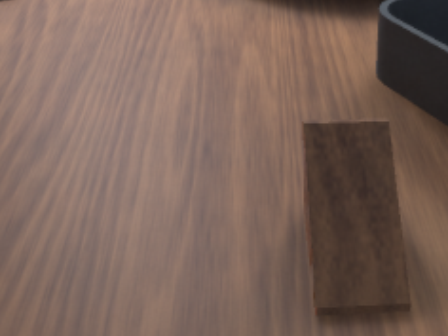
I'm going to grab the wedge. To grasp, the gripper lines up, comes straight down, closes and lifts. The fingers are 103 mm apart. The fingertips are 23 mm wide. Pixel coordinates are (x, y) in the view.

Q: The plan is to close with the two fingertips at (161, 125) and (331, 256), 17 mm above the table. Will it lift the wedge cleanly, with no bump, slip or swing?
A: No.
